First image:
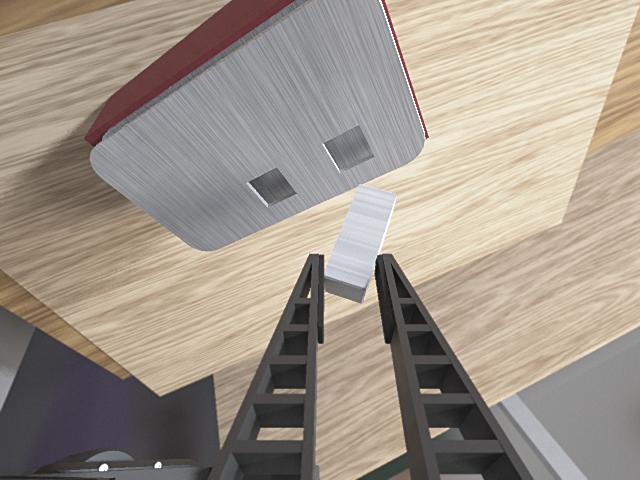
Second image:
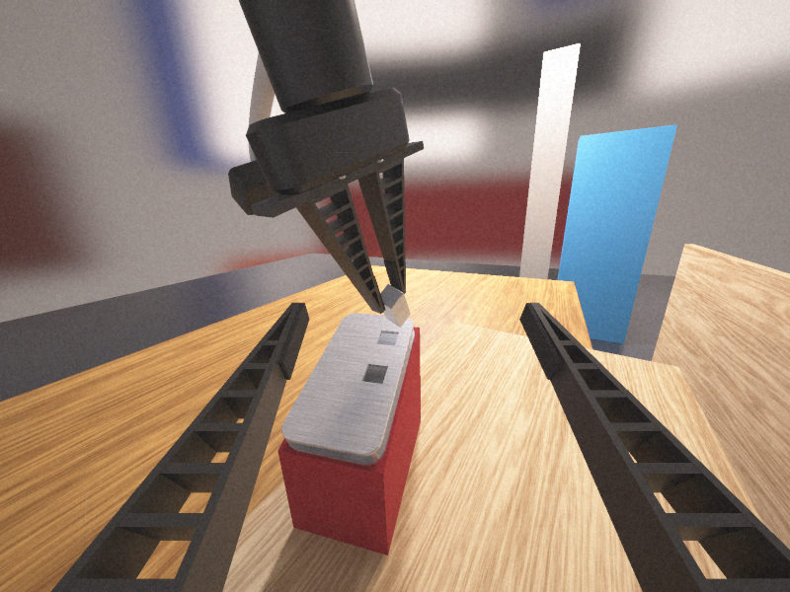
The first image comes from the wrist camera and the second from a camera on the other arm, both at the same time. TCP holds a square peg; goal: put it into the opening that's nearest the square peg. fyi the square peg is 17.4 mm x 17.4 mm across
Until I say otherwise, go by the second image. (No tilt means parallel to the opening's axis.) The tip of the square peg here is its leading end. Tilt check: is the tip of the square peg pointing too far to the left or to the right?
right

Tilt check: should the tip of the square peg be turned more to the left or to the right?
left

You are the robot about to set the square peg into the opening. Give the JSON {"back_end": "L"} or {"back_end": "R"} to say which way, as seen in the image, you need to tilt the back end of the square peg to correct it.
{"back_end": "R"}

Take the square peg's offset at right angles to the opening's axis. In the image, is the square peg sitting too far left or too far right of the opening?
Right

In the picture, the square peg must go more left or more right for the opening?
More left

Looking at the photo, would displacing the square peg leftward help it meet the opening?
Yes

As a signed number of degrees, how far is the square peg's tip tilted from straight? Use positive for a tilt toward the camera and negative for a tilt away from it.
-27°

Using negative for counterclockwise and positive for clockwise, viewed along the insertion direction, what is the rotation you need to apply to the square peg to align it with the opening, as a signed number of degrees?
-28°

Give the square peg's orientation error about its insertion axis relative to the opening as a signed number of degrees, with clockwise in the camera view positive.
28°

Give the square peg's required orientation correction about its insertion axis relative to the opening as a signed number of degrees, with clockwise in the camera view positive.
-28°
